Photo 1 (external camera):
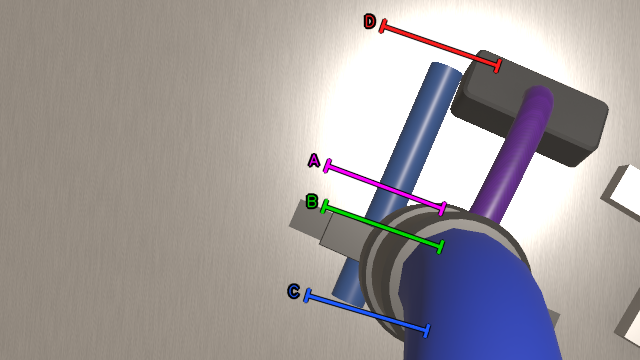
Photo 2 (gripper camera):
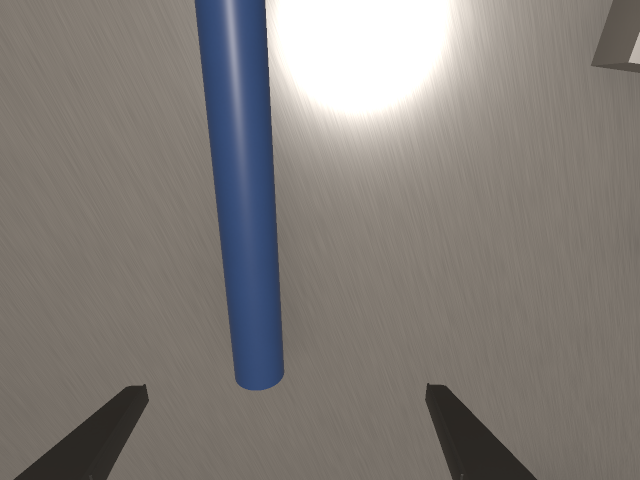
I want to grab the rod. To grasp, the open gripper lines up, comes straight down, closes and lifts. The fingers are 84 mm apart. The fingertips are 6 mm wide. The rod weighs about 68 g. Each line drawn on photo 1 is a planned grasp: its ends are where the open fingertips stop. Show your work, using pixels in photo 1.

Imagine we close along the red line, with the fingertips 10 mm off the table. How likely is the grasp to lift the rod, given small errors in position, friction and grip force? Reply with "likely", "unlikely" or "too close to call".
Open fingertips: (382, 26) and (497, 65)
Way in: clear.
Between the pads: nothing. They close 10 mm to the side of it.
Answer: unlikely
